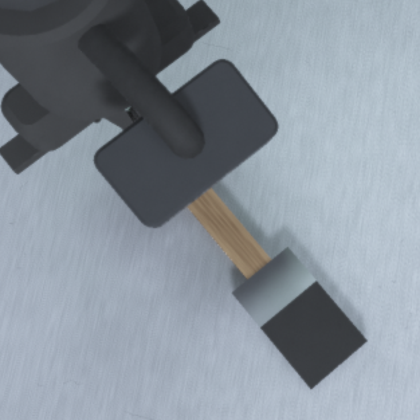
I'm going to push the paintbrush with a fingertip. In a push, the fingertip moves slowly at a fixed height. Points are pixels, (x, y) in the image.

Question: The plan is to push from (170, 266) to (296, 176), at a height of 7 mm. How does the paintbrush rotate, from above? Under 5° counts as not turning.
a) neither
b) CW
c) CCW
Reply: b

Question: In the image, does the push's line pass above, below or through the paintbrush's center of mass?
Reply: Above it

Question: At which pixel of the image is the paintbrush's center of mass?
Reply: (263, 275)

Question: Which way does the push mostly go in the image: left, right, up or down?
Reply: right
